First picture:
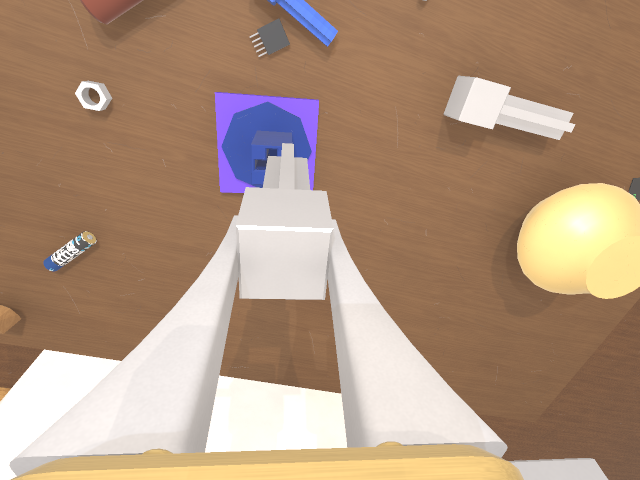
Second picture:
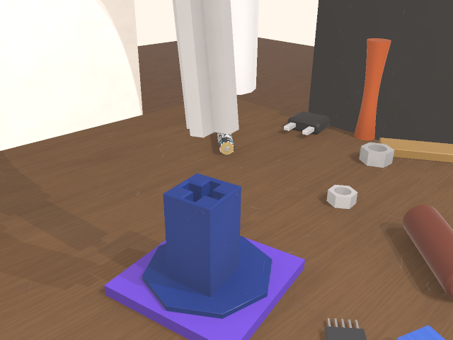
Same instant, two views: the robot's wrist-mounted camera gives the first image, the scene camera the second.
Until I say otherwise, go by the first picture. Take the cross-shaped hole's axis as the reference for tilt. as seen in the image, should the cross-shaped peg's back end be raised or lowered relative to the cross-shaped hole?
it should be raised.

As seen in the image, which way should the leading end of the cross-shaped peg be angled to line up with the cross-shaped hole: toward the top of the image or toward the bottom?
bottom

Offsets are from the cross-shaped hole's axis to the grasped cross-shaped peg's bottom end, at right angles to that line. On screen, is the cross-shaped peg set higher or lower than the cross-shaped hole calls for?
higher

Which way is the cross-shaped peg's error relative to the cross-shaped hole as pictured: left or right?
Right
